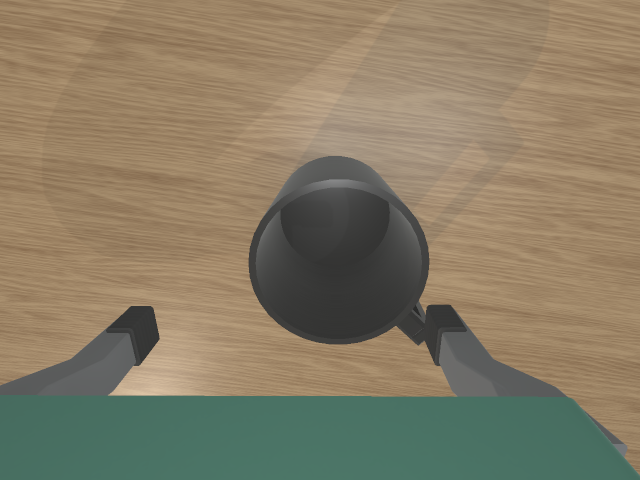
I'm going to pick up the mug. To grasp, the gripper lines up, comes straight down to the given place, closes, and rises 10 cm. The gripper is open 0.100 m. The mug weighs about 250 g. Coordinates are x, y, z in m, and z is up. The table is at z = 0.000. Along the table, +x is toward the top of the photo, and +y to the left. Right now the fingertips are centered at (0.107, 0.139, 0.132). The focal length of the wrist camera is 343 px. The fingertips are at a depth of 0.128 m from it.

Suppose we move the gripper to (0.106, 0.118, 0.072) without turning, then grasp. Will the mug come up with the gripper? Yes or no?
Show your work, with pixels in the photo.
Open fingertips: (246, 263) and (433, 261)
Their height above the table: 0.072 m
Way in: clear.
The fingers overlap it by 0.021 m from their tips.
Width at the pads: 0.084 m
Once gripped, the pads press on it head-on.
Weight: about 250 g
Center of mass: (342, 239), 0.004 m horizontally from the middle of where it's gripped
The pads can hold that.
Answer: Yes

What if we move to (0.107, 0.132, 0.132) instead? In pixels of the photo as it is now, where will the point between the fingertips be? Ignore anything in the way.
(308, 322)

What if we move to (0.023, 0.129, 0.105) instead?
(317, 430)
